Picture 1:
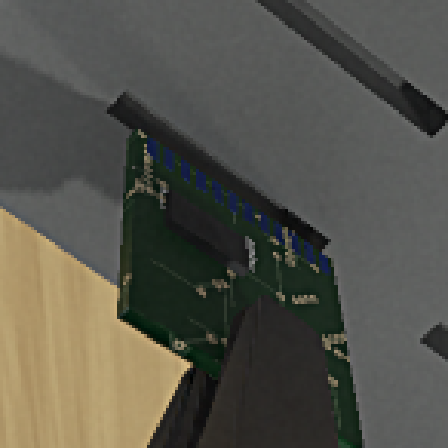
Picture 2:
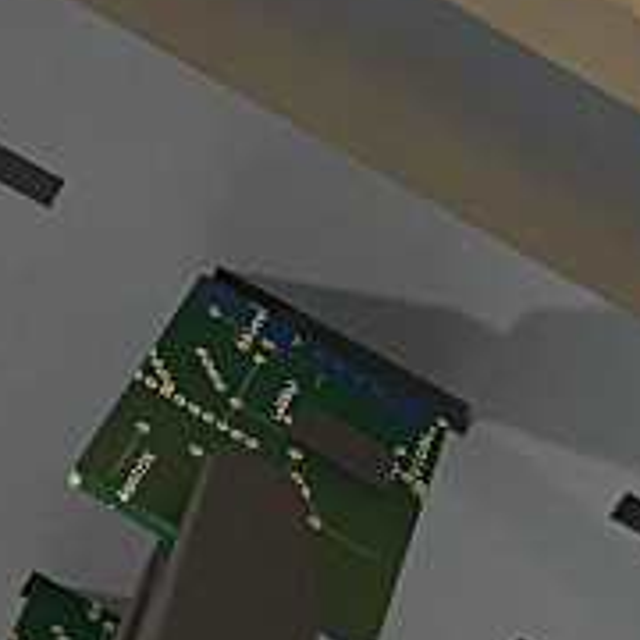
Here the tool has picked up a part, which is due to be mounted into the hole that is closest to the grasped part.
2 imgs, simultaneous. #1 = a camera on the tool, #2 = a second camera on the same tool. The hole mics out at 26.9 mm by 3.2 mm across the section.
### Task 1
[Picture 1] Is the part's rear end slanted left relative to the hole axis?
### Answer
no
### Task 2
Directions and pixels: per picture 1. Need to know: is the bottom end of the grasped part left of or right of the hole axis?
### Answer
right
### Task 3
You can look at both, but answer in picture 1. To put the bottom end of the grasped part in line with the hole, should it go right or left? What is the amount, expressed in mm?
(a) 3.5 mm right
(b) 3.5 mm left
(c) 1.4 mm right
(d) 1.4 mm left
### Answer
d
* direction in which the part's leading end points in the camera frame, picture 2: [0.17, -0.32, 0.93]
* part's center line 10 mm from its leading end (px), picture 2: [293, 413]
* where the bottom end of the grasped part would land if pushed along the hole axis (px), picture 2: [325, 340]
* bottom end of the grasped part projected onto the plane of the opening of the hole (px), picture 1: [233, 189]
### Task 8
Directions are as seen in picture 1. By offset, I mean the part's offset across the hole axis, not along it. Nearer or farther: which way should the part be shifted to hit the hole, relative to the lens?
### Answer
Nearer
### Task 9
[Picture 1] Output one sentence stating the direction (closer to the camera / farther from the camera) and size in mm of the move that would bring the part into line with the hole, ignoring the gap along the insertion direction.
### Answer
Move it 1.2 mm closer to the camera.
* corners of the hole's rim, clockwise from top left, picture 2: [218, 265], [482, 411], [464, 437], [201, 293]
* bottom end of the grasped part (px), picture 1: [232, 199]
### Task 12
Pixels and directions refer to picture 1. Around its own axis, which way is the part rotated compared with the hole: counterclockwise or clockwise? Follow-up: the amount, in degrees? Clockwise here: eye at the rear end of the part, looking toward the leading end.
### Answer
0°
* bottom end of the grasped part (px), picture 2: [322, 353]
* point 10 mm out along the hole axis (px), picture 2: [327, 412]
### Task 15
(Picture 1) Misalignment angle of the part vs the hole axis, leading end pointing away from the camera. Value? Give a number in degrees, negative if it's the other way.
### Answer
0
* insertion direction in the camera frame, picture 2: [0.07, -0.32, 0.95]
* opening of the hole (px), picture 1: [220, 177]
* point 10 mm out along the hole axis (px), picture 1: [213, 228]
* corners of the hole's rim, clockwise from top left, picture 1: [125, 89], [331, 241], [311, 261], [105, 111]
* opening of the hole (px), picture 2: [342, 352]
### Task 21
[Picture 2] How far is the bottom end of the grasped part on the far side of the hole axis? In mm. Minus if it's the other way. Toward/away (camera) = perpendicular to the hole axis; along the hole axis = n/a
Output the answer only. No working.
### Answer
-0.7
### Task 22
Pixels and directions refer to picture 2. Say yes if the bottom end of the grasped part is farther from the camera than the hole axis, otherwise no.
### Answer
no
